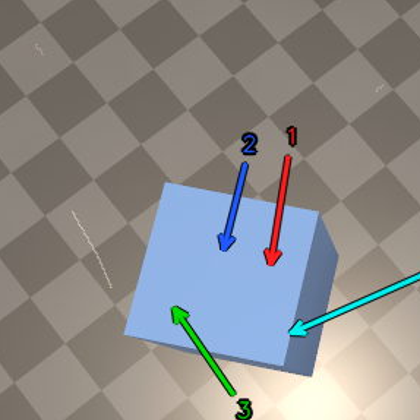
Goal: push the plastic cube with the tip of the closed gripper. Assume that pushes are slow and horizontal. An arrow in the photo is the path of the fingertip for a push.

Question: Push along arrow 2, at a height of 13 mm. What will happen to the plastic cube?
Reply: It slides, and turns counterclockwise by about 20° (seen from above).
